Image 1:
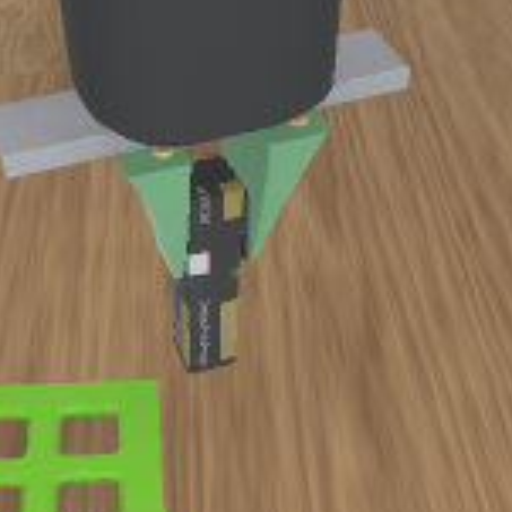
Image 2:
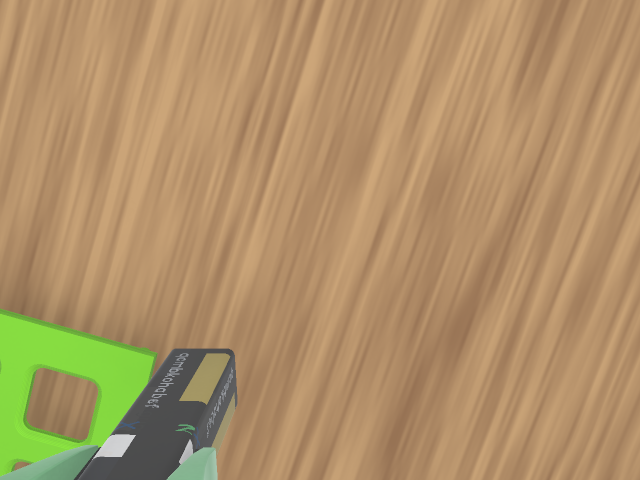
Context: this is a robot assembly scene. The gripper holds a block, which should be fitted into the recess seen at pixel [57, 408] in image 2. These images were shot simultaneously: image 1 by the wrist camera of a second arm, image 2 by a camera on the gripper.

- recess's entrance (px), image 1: [88, 429]
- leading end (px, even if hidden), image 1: [204, 352]
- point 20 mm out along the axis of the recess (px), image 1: [82, 382]
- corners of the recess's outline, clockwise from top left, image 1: [59, 409], [118, 407], [118, 450], [57, 453]
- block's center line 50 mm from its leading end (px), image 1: [205, 230]
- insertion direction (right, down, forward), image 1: [-0.05, 0.67, 0.74]
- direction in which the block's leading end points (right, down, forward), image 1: [-0.06, 0.60, 0.80]
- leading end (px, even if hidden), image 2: [204, 377]
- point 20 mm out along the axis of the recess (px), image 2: [21, 440]
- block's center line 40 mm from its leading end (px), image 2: [155, 467]
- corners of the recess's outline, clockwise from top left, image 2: [32, 367], [98, 385], [83, 448], [18, 429]
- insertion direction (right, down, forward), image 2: [0.04, -0.14, 0.99]
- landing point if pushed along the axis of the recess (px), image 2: [211, 365]
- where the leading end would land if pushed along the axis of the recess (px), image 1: [204, 373]

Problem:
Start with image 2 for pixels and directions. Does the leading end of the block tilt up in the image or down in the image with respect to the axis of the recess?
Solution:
up

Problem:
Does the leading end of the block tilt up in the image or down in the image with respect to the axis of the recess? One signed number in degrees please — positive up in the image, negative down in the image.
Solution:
5.2

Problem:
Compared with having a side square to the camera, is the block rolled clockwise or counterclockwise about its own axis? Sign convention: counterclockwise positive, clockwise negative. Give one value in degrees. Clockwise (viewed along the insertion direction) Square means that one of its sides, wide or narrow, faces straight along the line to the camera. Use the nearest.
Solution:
30.1

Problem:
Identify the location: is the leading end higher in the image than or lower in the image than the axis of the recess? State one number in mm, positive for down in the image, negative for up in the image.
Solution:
-12.4

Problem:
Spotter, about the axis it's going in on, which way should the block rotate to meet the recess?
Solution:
Clockwise

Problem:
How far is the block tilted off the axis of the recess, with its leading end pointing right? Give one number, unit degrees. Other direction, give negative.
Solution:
1.6

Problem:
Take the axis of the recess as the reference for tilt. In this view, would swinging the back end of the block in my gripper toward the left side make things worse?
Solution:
Yes

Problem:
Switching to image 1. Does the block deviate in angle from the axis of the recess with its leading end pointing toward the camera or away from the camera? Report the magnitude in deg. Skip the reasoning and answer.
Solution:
away, 5.4°

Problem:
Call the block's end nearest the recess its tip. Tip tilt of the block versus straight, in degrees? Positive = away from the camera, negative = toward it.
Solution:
+5.4°

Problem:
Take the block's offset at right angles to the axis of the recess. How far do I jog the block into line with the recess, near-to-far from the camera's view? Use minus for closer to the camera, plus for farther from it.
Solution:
-22.9 mm
